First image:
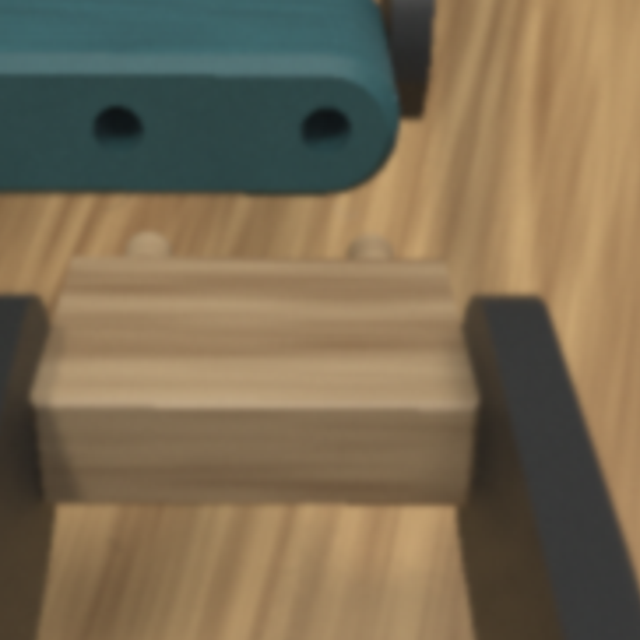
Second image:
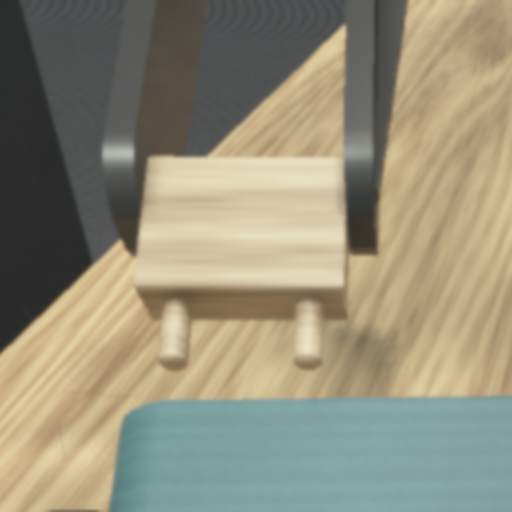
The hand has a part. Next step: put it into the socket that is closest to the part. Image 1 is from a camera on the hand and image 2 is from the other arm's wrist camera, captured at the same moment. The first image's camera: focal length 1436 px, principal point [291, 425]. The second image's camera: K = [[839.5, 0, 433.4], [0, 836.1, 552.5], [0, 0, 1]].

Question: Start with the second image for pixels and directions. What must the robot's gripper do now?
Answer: Tilt the part's tail end 5° away from the camera, pivoting on its leading end. Move the part 2 mm right and 7 mm toward the camera. Then push it straight in.
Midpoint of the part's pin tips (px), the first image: [260, 252]
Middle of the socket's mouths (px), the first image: [222, 130]
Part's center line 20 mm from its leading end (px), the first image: [257, 352]
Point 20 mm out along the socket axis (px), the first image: [217, 226]
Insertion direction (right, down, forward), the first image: [-0.02, -0.59, 0.81]
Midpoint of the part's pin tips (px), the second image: [240, 365]
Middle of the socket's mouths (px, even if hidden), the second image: [252, 422]
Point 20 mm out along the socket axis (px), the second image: [260, 307]
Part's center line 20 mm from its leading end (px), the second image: [247, 256]
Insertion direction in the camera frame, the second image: [0.02, 0.92, -0.40]
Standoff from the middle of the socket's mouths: 14 mm
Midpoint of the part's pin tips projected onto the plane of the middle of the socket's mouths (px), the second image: [234, 444]
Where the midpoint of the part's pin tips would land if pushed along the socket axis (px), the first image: [260, 185]

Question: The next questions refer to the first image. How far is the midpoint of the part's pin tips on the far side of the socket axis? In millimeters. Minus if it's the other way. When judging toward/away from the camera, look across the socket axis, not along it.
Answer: +6

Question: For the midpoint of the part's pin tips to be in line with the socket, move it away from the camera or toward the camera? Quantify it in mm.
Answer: 6 mm toward
